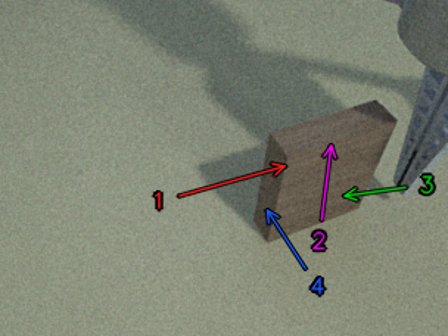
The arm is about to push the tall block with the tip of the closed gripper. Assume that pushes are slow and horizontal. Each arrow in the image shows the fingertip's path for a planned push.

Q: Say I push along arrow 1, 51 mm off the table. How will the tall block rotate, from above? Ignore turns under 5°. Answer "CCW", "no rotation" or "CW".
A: no rotation
